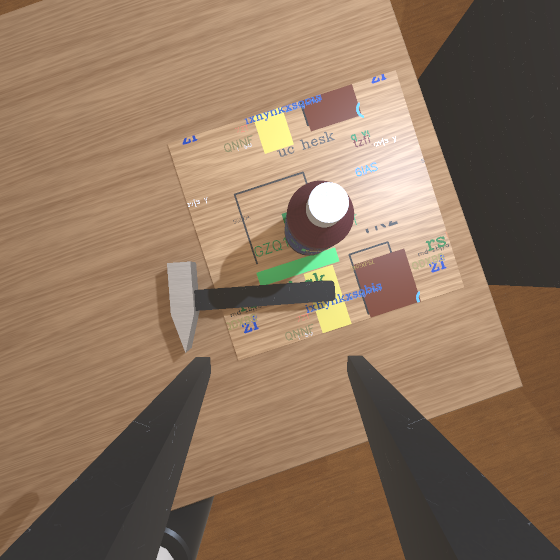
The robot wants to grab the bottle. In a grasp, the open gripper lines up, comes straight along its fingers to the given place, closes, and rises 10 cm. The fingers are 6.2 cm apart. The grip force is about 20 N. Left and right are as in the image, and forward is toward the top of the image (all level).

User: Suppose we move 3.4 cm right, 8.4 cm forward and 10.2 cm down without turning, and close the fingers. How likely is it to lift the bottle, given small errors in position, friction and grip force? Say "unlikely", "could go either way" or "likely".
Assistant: could go either way

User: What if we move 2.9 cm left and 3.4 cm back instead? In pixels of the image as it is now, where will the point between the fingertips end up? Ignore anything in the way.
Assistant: (215, 438)

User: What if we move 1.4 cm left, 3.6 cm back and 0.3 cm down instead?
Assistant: (248, 439)

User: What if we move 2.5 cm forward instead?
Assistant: (279, 308)

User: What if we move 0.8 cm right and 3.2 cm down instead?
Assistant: (293, 347)

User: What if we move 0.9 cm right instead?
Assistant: (299, 363)

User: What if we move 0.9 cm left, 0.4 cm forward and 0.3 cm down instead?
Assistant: (258, 354)

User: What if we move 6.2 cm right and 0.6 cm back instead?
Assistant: (414, 377)
